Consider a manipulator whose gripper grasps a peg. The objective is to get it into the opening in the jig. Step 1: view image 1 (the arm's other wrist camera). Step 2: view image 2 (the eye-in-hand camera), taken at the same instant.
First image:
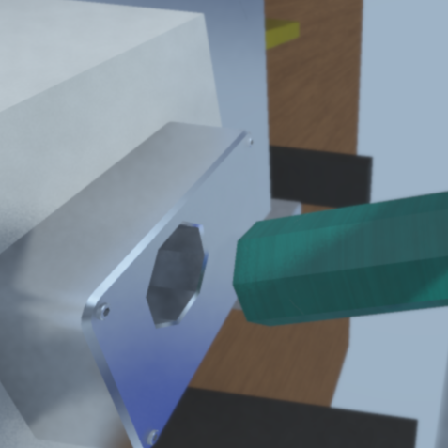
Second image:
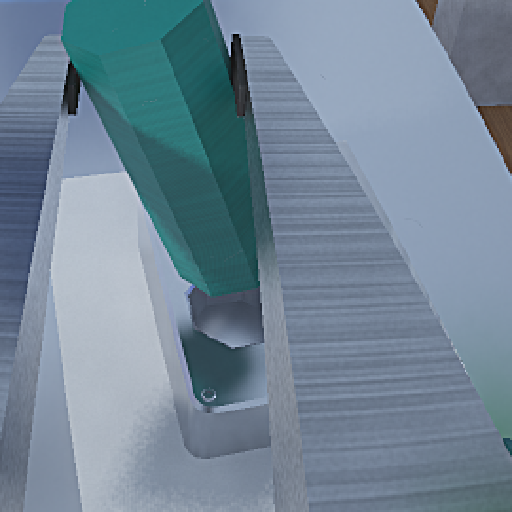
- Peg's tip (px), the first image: (263, 273)
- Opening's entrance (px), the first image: (180, 273)
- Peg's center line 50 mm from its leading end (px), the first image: (412, 253)
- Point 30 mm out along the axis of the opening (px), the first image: (268, 284)
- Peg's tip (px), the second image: (231, 248)
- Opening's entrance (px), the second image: (240, 302)
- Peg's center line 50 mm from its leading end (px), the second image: (183, 129)
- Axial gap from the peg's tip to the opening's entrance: 29 mm
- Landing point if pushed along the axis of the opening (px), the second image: (223, 306)
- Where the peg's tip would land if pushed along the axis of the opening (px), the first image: (176, 262)
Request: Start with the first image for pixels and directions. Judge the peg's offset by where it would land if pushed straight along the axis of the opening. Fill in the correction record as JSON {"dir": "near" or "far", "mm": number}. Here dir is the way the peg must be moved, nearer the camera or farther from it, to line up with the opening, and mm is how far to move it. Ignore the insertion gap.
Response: {"dir": "far", "mm": 5}
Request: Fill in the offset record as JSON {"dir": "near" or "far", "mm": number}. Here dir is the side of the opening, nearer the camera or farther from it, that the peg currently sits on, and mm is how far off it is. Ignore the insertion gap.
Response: {"dir": "near", "mm": 5}
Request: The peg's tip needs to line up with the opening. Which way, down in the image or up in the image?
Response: Down
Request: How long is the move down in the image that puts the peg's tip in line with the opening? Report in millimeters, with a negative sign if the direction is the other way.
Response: 3
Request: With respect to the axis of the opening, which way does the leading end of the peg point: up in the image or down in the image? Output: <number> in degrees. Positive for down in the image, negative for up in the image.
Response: 13
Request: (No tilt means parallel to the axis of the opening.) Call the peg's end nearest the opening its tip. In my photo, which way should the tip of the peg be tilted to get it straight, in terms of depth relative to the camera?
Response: Toward the camera
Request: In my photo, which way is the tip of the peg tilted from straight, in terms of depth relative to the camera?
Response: Away from the camera
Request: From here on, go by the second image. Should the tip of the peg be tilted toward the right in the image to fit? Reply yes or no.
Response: no
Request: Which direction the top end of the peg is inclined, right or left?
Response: It is inclined to the left.
